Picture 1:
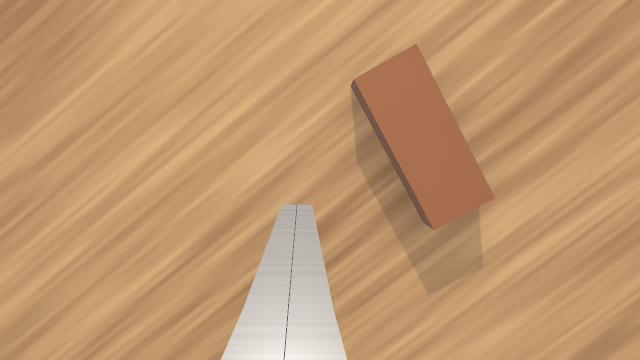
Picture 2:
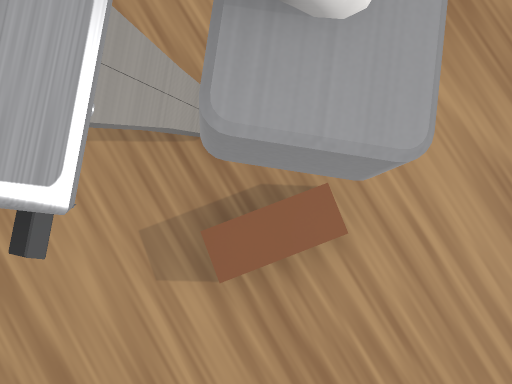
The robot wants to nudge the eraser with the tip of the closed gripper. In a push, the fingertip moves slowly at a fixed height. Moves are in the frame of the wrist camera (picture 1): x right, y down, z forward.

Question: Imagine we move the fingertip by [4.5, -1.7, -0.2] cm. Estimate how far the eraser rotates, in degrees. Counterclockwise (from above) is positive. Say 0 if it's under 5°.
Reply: 36

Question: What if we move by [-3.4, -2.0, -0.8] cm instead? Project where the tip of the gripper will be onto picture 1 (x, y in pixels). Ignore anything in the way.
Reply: [175, 142]

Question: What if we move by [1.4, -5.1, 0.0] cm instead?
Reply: [344, 48]

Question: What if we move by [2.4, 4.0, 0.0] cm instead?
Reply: [374, 340]

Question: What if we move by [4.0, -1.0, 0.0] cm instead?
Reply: [427, 177]

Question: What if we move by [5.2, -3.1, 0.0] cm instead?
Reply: [464, 112]
